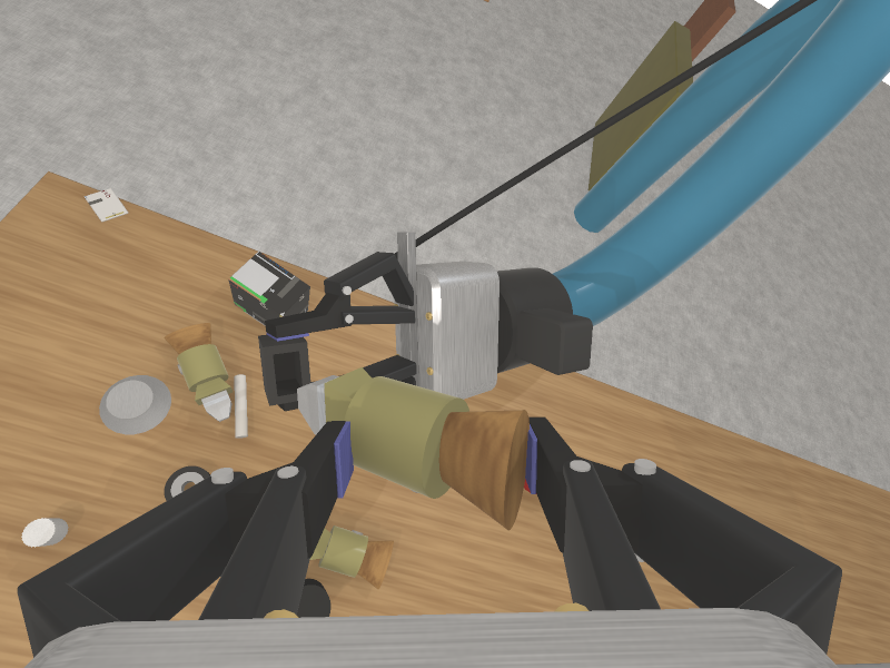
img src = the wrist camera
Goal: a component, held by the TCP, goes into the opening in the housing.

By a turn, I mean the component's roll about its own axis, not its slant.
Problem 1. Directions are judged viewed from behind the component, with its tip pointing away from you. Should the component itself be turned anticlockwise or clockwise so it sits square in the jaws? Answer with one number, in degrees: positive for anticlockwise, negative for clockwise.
5
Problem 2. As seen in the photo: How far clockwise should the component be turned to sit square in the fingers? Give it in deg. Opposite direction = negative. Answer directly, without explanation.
-5
